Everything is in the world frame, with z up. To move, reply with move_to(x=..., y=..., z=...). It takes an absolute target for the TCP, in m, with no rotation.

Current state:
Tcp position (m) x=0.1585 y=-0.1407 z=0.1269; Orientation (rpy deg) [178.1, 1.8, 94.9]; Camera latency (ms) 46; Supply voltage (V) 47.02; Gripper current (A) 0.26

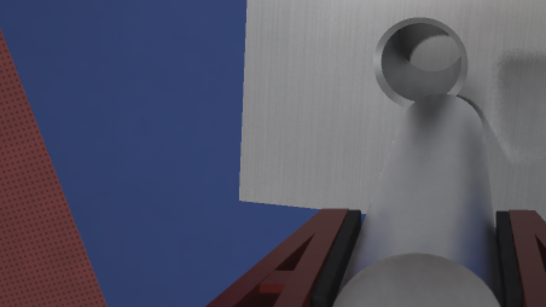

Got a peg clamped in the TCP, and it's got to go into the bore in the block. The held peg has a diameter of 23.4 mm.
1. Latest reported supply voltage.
47.02 V
